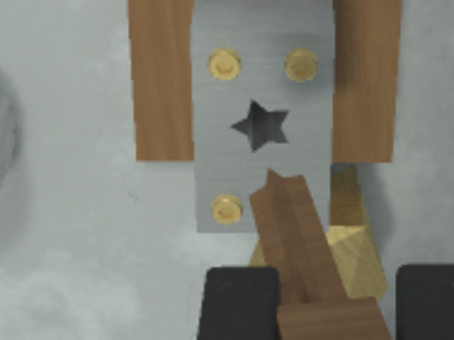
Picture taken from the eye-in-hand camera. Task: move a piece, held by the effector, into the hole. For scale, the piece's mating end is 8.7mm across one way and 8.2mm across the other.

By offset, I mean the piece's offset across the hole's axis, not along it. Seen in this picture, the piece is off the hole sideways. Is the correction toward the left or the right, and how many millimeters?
Toward the left, 2.8 mm
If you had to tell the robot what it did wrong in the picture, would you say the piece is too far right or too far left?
I'd say it's too far right.
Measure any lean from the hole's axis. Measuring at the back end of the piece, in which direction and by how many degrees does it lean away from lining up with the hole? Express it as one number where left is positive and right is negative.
-7°
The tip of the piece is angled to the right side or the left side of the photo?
It is angled to the left side.
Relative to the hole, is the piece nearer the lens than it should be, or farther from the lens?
Nearer
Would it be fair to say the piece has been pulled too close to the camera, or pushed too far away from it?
pulled
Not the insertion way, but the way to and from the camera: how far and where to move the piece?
6.1 mm farther from the camera
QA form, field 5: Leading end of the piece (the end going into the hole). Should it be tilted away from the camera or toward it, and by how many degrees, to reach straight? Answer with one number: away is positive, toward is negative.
-9°
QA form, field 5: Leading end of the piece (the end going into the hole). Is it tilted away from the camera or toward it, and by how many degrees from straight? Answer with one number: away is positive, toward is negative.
9°
